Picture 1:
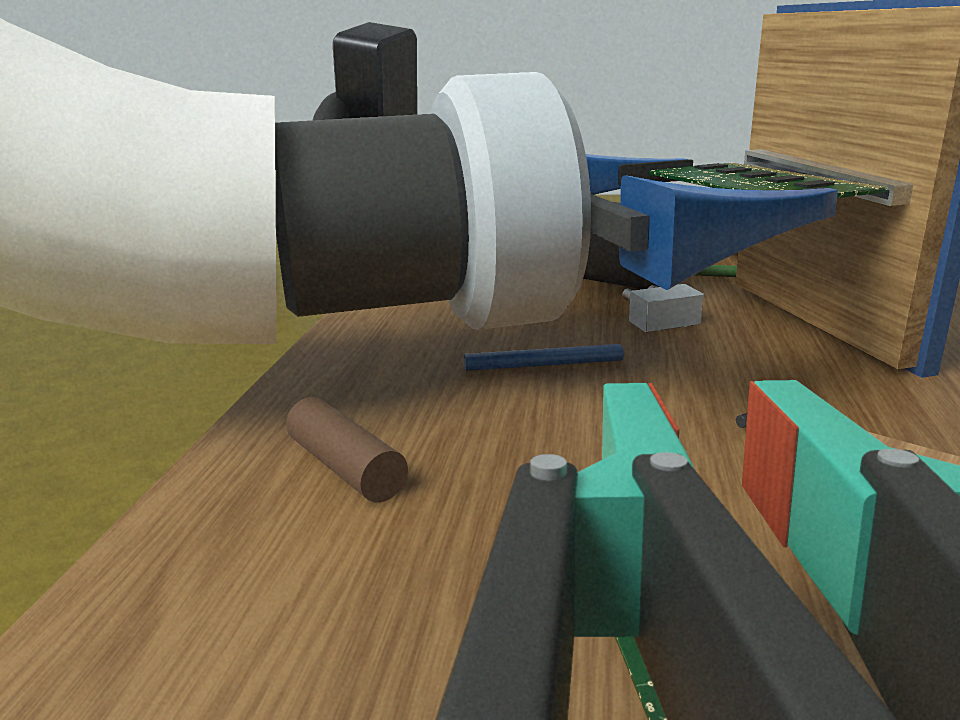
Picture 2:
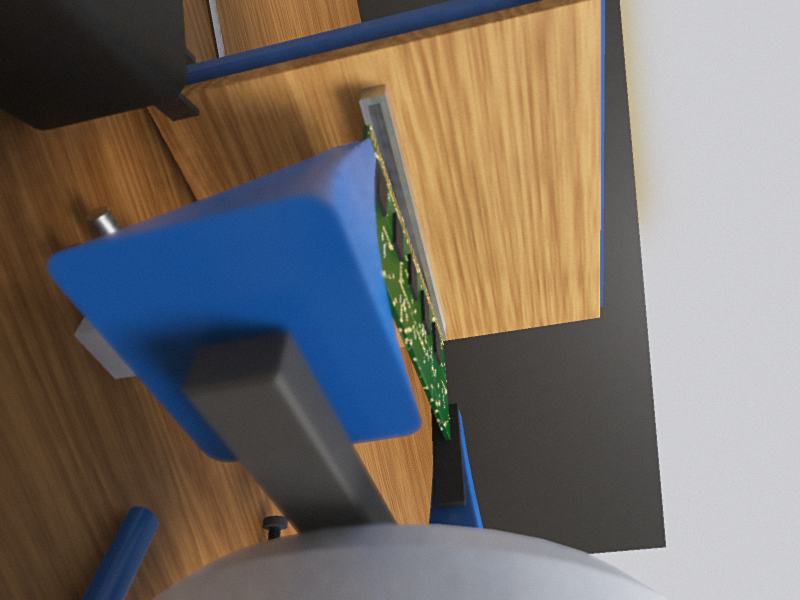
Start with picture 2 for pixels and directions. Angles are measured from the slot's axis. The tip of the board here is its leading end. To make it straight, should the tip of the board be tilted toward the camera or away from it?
The tip should be tilted 5° away from the camera.
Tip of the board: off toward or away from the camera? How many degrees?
Toward, 5°
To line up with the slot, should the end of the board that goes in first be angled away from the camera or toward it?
away
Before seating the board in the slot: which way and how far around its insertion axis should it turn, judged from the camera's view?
clockwise 2°
